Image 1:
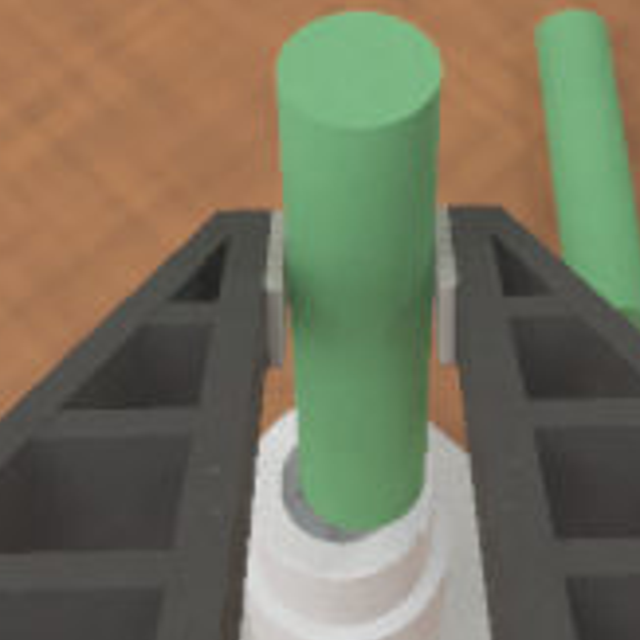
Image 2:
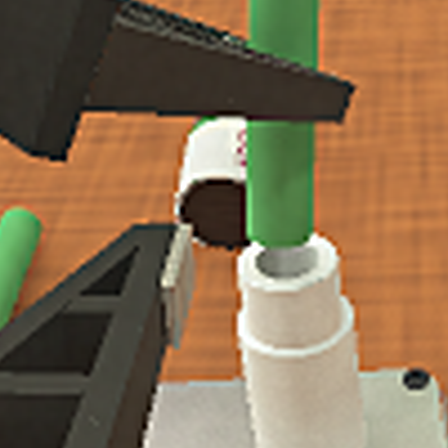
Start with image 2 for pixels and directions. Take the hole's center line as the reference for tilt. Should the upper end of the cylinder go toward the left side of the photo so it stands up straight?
Yes

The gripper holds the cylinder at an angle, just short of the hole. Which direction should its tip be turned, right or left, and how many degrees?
Right, 7 degrees

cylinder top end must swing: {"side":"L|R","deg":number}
{"side":"L","deg":7}

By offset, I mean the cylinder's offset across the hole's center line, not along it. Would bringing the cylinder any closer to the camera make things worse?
Yes

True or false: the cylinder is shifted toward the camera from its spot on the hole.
True

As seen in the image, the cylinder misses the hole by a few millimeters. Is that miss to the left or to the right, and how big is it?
To the left, 0.8 mm

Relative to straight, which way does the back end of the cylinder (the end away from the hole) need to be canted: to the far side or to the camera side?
Camera side

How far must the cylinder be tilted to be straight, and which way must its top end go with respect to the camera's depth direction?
5 degrees, top end toward the camera

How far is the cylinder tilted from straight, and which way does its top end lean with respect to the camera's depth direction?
5 degrees, top end away from the camera
